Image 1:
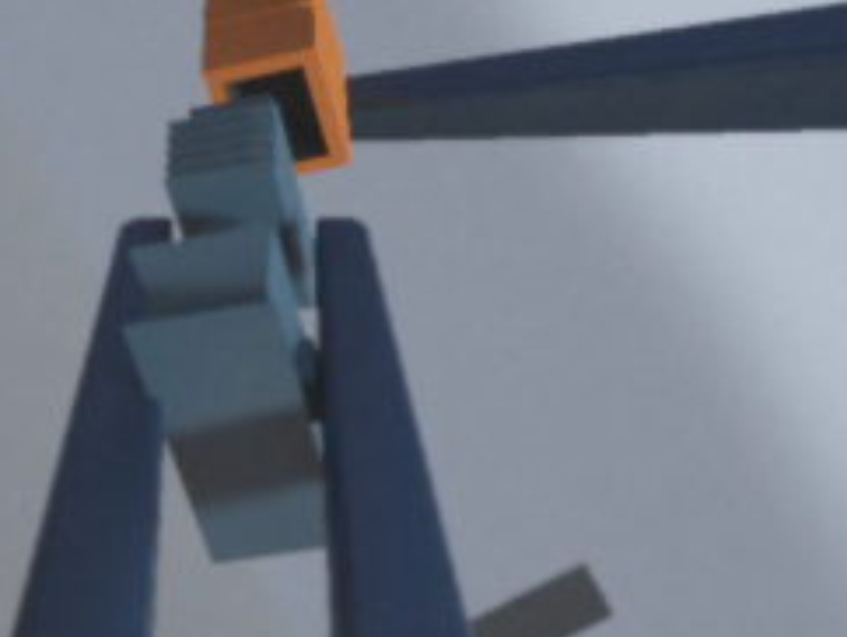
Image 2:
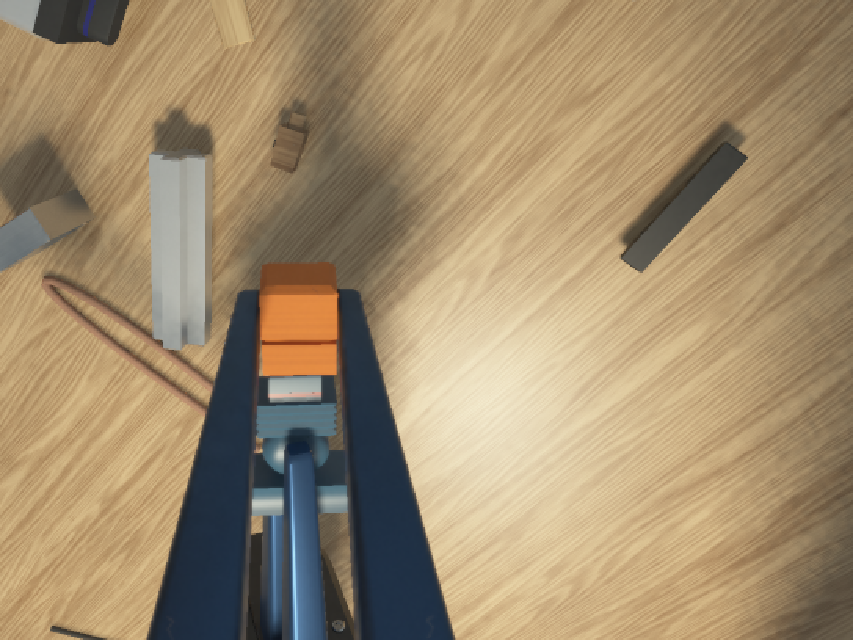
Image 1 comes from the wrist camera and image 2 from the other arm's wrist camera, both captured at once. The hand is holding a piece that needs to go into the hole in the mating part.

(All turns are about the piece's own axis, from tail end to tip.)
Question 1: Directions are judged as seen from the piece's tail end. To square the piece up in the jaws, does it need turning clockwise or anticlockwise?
Clockwise
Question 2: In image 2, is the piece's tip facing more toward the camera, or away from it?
Toward
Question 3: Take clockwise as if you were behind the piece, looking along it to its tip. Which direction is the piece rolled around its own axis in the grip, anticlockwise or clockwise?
Anticlockwise
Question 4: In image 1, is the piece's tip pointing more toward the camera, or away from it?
Away
